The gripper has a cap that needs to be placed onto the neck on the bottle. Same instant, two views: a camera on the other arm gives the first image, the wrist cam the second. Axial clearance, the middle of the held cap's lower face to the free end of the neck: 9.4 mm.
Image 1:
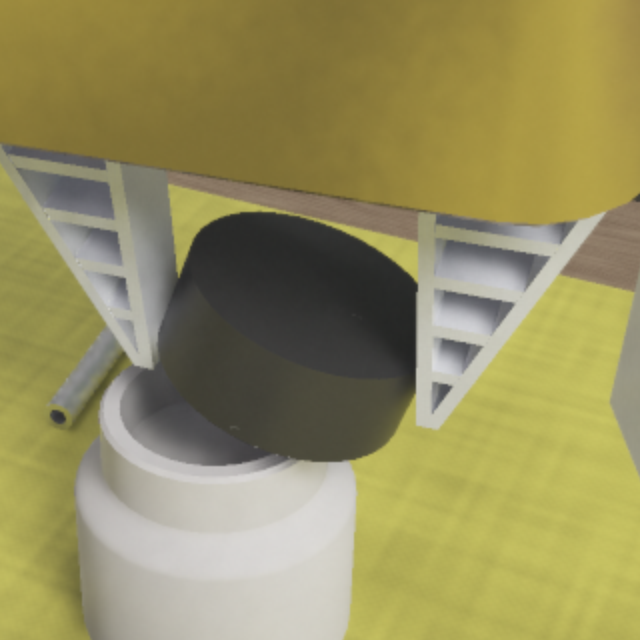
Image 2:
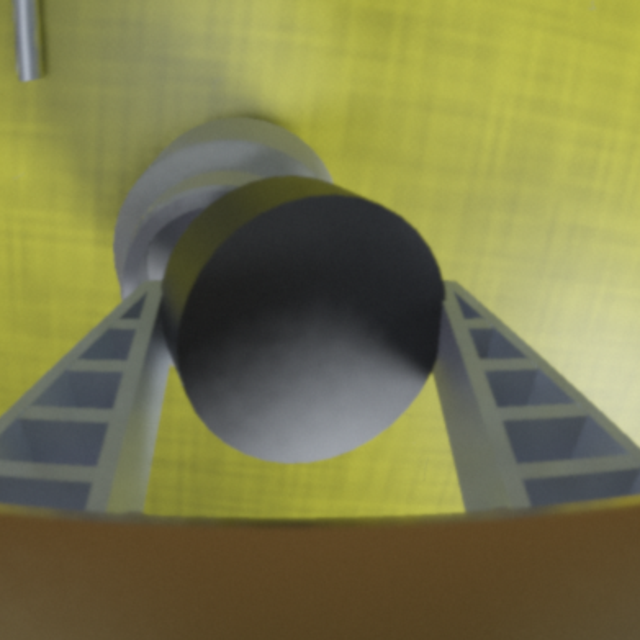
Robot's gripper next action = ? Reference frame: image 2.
Swing the cap's back end 17.4° left and 6.2° to the far side, pivoting on its leading end. Move the cap 12.0 mm left and 3.4 mm to the far side. Then push it straight on.
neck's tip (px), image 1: [213, 405]
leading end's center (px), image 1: [279, 372]
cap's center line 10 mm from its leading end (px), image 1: [297, 331]
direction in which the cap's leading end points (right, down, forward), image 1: [-0.28, 0.79, 0.55]
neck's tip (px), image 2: [223, 290]
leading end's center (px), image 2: [284, 299]
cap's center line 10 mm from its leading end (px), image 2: [301, 318]
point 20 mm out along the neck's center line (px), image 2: [215, 335]
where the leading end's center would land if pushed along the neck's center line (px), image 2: [283, 280]
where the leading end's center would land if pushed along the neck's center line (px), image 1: [278, 412]
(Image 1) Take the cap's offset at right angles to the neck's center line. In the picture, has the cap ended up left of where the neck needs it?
No
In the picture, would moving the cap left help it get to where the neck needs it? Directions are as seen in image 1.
Yes
